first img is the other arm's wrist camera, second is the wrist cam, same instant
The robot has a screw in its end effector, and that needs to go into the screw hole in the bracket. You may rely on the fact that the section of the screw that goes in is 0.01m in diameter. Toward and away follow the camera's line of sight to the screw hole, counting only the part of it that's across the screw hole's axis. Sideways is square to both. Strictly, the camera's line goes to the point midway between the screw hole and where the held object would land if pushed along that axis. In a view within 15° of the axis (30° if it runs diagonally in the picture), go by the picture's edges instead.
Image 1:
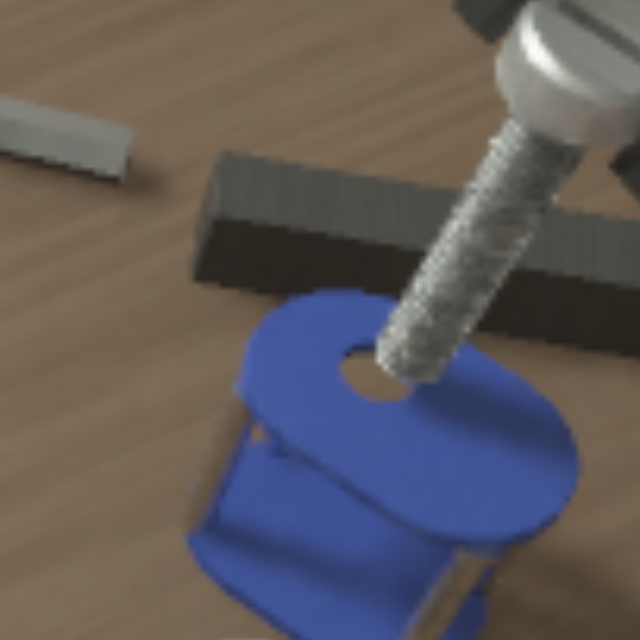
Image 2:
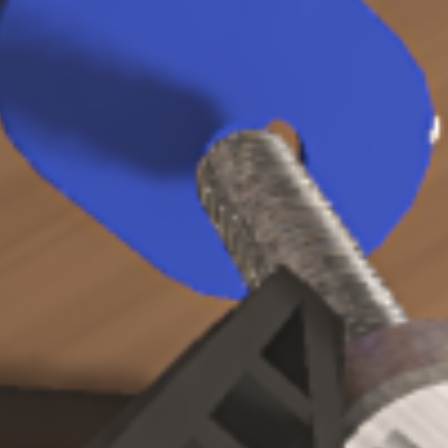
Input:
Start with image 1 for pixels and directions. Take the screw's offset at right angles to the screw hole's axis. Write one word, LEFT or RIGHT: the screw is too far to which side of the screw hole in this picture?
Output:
RIGHT
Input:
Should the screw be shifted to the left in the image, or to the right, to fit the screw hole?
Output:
It should be shifted to the left.
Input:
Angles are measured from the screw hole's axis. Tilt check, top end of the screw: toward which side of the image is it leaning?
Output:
Right
